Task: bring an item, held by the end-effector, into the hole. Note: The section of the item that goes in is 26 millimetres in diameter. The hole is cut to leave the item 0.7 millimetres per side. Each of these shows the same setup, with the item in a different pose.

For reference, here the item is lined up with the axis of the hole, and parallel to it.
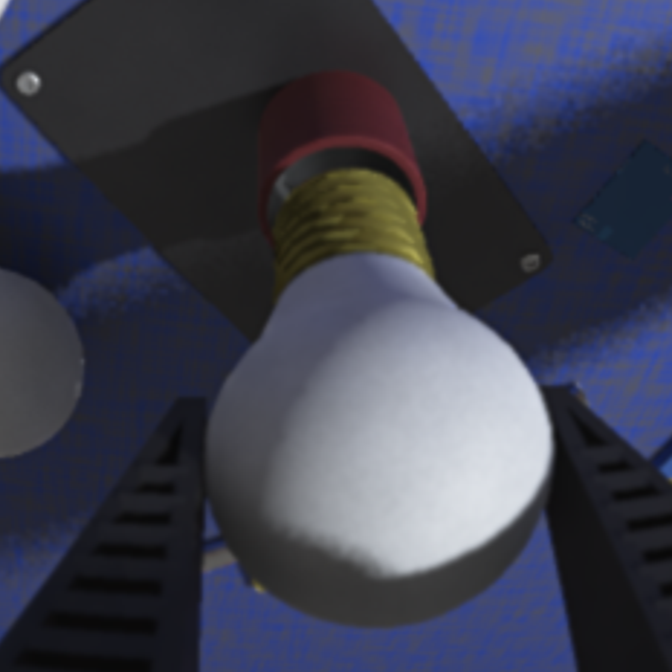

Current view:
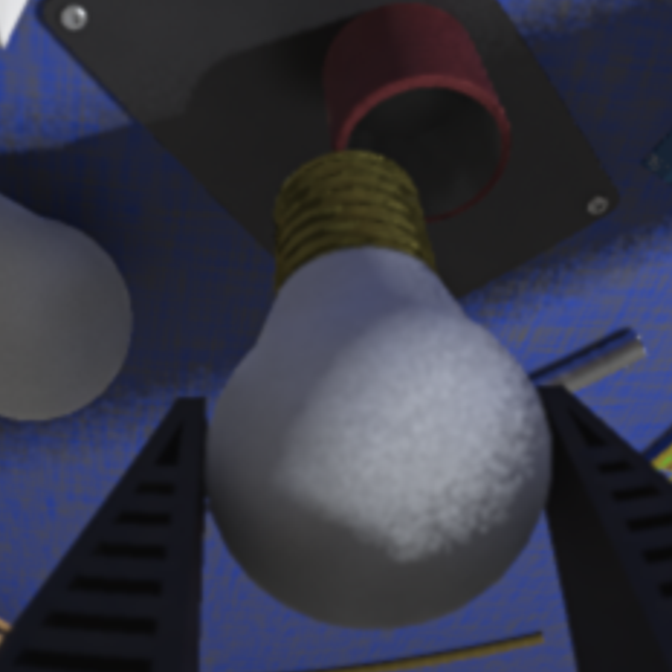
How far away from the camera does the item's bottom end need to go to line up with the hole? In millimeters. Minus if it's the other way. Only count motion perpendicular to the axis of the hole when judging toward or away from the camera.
-7.4
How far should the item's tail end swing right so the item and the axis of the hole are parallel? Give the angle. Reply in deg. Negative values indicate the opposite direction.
0
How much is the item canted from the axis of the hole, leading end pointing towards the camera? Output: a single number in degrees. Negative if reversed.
0
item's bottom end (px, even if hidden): [346, 206]
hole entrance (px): [423, 155]
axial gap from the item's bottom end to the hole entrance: 0.1 mm
